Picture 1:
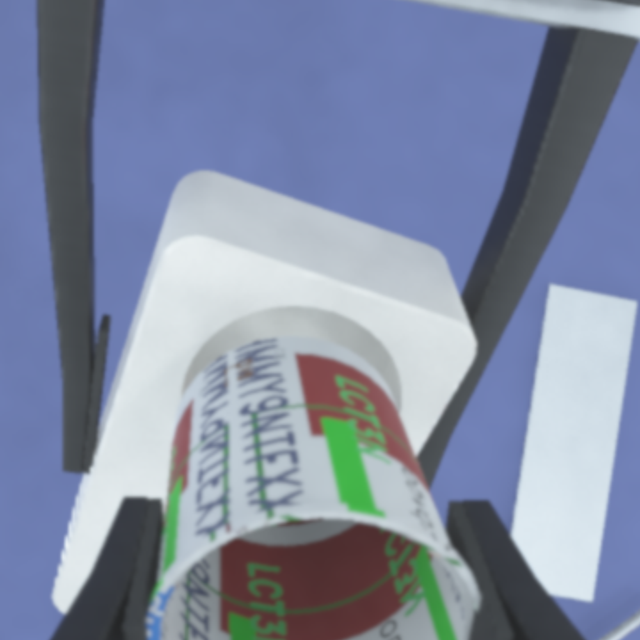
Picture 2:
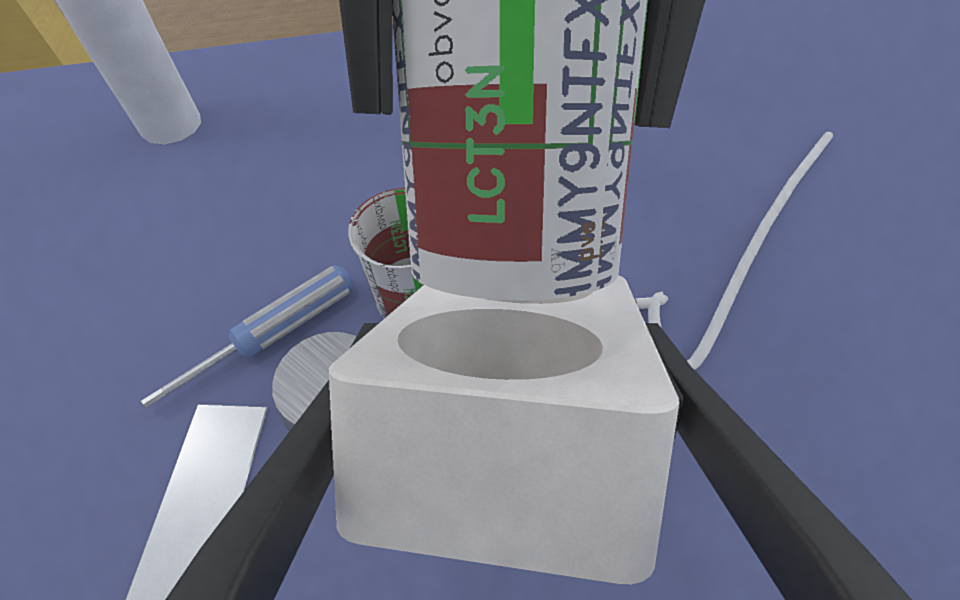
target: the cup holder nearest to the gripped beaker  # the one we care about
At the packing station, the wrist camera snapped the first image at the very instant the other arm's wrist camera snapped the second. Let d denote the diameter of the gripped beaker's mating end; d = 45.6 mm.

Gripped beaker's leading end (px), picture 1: [285, 438]
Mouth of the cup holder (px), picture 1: [290, 405]
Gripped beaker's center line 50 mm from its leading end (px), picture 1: [307, 607]
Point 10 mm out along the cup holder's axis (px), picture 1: [291, 431]
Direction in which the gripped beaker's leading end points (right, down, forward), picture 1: [0.00, -0.57, 0.82]
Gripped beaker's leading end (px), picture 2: [514, 267]
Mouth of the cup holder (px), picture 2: [499, 337]
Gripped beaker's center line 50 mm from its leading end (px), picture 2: [517, 17]
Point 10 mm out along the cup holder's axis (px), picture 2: [501, 297]
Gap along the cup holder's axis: 18.0 mm
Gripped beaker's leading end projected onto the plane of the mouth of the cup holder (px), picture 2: [510, 343]
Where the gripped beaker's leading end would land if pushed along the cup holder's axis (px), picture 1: [283, 390]

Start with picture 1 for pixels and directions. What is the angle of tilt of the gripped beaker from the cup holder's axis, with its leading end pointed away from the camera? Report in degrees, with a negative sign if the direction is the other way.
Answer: 2.7

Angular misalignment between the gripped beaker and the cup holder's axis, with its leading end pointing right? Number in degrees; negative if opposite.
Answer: -3.0

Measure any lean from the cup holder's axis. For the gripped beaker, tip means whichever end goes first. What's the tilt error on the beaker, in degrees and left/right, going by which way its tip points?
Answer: 3.0° left

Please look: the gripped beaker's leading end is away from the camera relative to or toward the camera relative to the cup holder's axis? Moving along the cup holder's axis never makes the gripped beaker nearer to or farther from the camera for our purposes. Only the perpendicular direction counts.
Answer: Toward

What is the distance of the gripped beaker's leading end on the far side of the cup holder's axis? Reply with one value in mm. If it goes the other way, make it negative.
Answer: -4.0

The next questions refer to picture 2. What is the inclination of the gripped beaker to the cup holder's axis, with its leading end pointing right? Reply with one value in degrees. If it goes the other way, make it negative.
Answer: 2.0
